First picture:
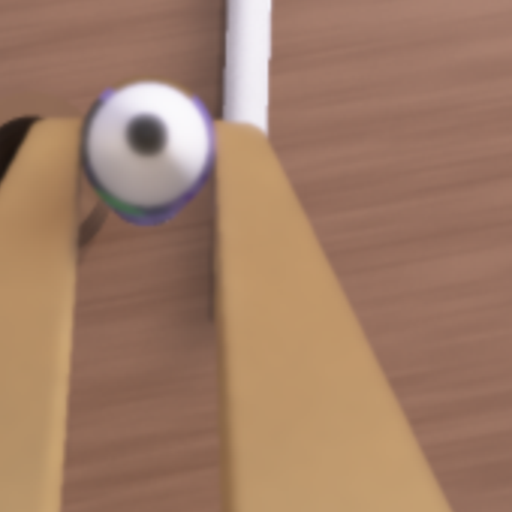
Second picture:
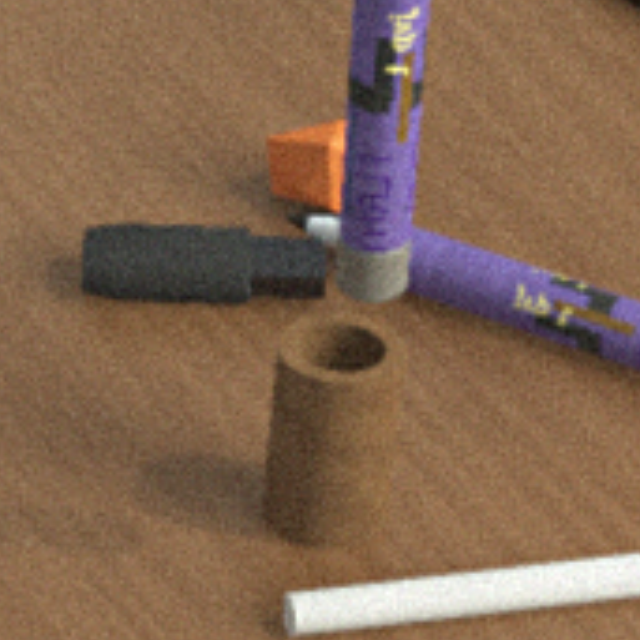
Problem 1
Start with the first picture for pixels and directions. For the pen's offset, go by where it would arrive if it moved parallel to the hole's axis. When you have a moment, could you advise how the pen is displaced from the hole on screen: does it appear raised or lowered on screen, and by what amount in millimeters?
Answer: Lowered, 3.2 mm

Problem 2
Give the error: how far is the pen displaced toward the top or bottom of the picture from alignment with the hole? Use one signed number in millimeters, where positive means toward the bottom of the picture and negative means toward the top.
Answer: +3.2 mm

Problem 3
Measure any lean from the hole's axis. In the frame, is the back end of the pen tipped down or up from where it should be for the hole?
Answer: down

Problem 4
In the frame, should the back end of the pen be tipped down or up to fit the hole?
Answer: up

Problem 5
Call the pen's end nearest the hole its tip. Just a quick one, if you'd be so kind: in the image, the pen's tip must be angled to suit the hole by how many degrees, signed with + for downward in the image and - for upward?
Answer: +3°

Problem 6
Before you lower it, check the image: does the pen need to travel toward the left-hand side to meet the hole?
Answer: Yes
